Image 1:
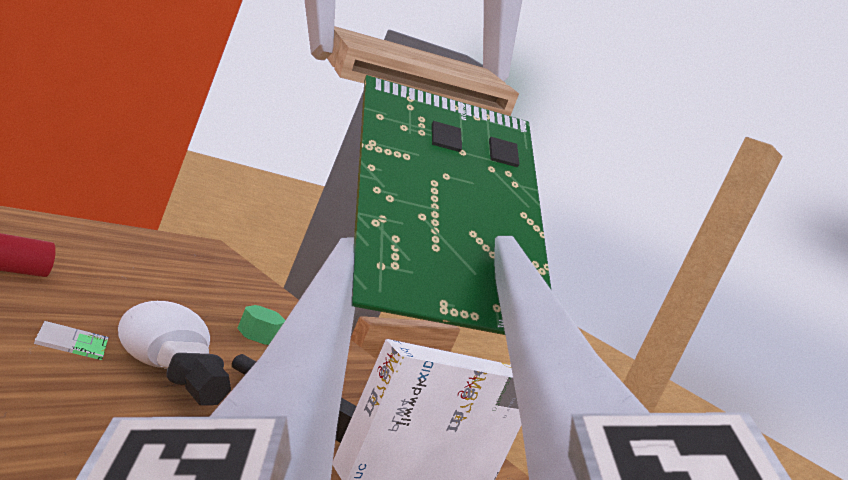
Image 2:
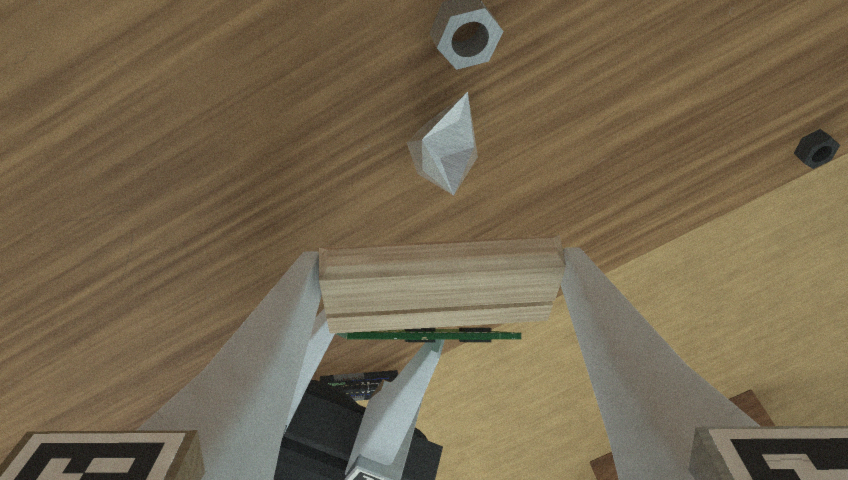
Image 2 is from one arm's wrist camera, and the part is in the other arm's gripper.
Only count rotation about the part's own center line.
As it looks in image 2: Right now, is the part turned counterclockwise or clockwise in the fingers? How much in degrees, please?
Counterclockwise, 22°
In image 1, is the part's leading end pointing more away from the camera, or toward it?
Away
